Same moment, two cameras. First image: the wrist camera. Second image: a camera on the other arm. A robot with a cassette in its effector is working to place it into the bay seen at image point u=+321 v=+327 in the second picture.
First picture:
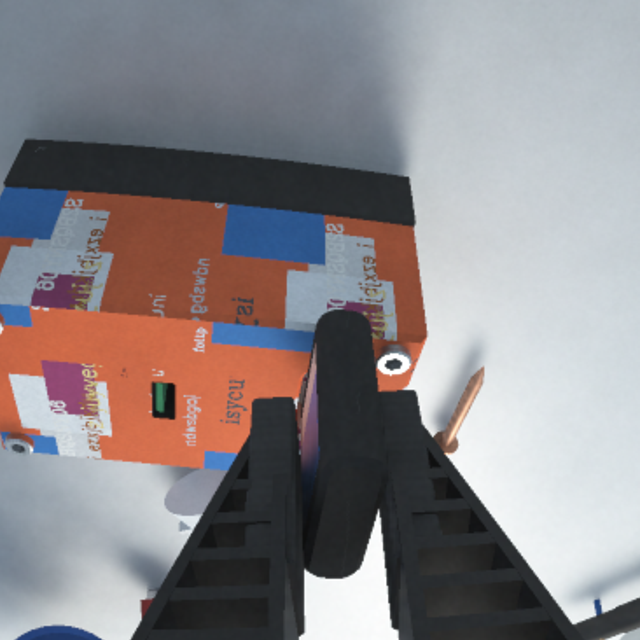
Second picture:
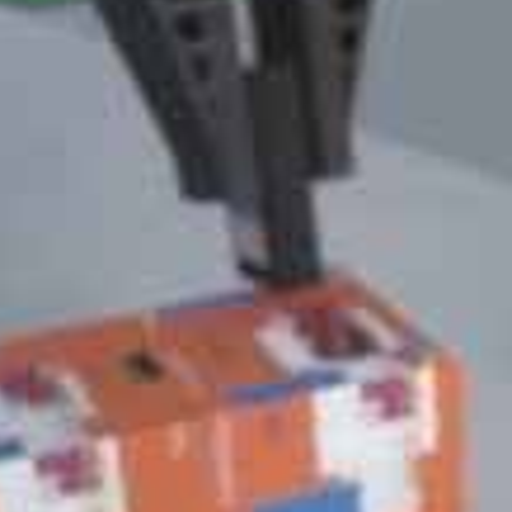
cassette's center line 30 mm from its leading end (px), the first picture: (340, 487)
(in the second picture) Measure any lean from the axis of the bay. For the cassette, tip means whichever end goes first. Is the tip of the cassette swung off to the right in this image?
Yes.
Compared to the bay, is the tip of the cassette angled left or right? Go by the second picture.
Right.
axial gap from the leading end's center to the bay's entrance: 2.8 mm
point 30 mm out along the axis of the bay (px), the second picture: (312, 159)
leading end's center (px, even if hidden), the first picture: (333, 369)
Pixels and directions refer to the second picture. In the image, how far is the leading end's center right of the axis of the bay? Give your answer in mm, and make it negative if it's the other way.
-7.1
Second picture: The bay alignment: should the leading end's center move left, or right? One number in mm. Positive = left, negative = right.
-7.1
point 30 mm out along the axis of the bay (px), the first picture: (325, 544)
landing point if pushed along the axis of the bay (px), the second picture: (280, 295)
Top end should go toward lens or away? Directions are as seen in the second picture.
toward
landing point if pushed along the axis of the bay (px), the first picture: (333, 358)
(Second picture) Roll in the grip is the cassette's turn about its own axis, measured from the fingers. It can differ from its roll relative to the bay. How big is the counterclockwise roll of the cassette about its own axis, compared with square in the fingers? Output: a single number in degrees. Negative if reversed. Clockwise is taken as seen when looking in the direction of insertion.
-11
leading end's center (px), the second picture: (279, 281)
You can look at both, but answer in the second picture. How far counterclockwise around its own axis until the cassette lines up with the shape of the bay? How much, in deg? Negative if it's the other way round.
0
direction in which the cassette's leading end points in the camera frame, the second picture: [0.16, 0.92, 0.35]
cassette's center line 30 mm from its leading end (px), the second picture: (255, 115)
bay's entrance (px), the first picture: (323, 415)
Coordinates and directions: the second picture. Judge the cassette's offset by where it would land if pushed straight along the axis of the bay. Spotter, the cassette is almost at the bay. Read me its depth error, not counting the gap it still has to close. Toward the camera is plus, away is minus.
-17.1 mm
